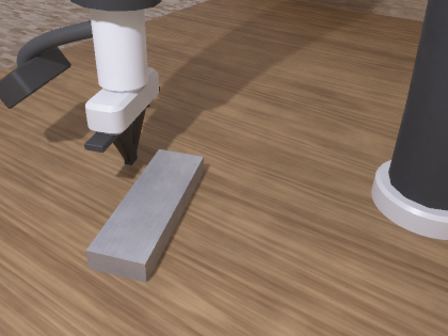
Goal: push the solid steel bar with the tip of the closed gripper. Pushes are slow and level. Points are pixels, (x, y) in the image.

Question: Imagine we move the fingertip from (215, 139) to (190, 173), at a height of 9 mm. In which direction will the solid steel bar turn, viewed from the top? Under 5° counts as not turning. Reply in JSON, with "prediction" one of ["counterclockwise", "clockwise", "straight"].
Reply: {"prediction": "straight"}
